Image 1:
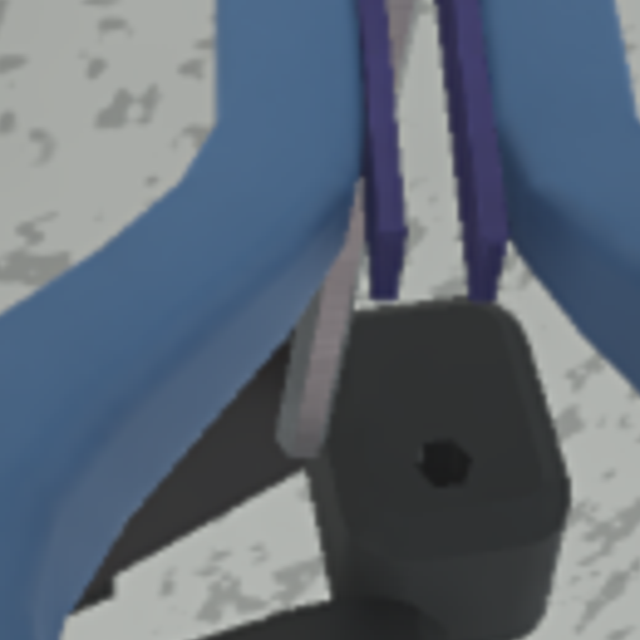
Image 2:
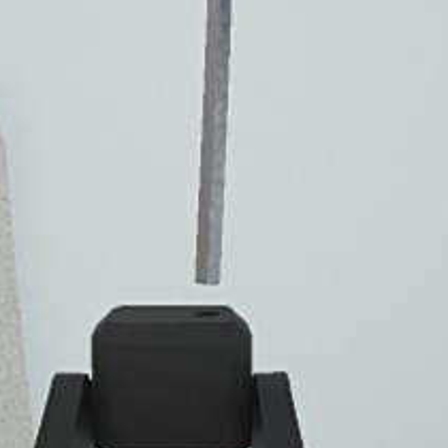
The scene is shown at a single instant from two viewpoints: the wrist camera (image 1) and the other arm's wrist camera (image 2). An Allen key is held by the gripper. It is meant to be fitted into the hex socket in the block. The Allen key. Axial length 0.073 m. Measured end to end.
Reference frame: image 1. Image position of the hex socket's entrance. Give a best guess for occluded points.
[444, 463]
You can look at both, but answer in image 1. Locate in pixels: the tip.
[300, 438]
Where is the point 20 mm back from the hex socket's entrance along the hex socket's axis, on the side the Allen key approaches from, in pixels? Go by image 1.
[468, 284]
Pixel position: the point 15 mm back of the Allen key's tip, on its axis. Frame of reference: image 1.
[326, 311]
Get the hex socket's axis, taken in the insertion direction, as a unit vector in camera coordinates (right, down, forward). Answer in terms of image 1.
[0.00, 0.72, 0.70]
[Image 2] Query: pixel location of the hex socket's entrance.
[206, 314]
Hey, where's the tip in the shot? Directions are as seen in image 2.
[207, 283]
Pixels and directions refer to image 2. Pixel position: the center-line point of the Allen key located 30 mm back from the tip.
[219, 13]
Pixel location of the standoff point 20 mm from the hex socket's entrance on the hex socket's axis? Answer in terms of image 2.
[204, 149]
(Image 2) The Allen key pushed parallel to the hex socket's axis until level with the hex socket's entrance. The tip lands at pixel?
[207, 331]
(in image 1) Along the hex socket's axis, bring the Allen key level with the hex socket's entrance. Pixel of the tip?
[298, 482]
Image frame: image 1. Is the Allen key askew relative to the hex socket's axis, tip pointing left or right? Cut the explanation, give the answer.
left
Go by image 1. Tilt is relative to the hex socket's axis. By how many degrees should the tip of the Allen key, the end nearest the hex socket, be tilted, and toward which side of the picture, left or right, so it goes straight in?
5° to the right
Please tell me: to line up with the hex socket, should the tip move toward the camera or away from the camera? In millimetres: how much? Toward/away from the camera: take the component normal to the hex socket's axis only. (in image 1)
away, 2.6 mm
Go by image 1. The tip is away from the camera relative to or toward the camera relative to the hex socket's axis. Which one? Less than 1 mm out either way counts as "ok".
toward
